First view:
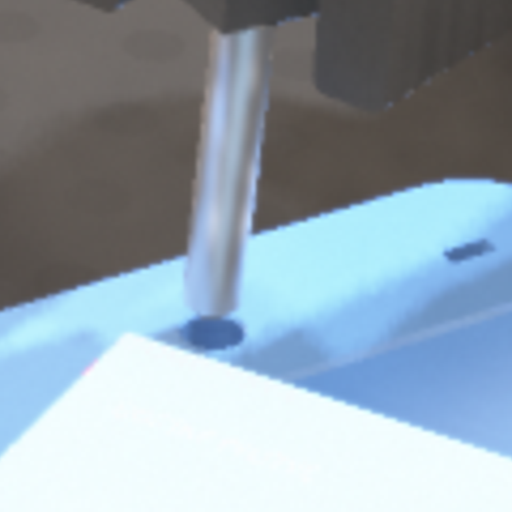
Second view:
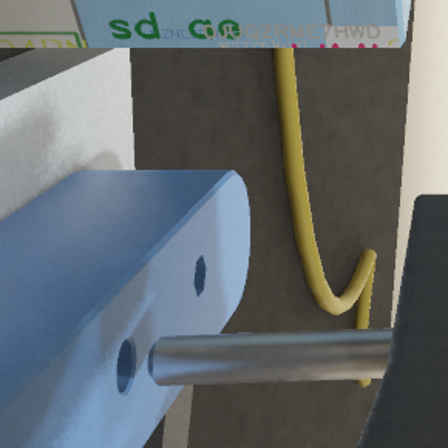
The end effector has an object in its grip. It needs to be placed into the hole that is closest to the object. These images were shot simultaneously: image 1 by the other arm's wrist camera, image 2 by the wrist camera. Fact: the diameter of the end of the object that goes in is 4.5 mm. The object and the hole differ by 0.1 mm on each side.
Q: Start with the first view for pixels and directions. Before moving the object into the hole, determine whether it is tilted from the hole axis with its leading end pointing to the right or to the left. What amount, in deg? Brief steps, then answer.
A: Leading end at (210,307)
20 mm back along its center line: (237,81)
If it were straight, that would be at (224,76)
The difference has a component of 13.3 px to the right
At about 13.85 px/mm, that's 13.3 / 13.85 = 1.0 mm
Its rear end leans asin(1.0 / 20) = 3° that way, so its leading end points to the left
Final answer: left, 3 deg

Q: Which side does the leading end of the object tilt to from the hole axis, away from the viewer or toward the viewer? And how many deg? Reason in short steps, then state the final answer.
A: Leading end at (210,307)
20 mm back along its center line: (237,81)
If it were straight, that would be at (224,76)
The difference has a component of 3.7 px toward the viewer
At about 6.95 px/mm, that's 3.7 / 6.95 = 0.5 mm
Its rear end leans asin(0.5 / 20) = 1° that way, so its leading end points away from the viewer
Final answer: away, 1 deg

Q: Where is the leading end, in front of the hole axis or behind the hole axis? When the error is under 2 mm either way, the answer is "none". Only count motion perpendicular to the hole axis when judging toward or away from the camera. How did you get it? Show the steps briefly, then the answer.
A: The first view: leading end at (210,307), hole at (213,329)
The second view: leading end at (153,361), hole at (126,366)
Let g be the gap along the axis, d the offset away from the first view's camera, and s the offset to the right in the first view
s ≈ -0.3 mm
In the first view it looks 1.7 mm out along the axis: 0.83 g + 0.55 d = 1.7
In the second view it looks -0.4 mm across the axis (down is positive): 0.98 d - 0.18 s = -0.4
Solving: g = 2.4 mm, d = -0.5 mm
Final answer: none
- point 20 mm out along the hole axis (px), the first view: (227,101)
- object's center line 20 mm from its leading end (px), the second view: (365,353)
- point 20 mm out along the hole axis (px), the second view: (340,366)
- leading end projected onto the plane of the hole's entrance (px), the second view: (128,361)
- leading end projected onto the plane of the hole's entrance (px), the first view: (208,333)

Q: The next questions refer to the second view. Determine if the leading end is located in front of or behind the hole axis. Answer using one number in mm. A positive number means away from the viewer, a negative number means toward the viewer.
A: 0.4
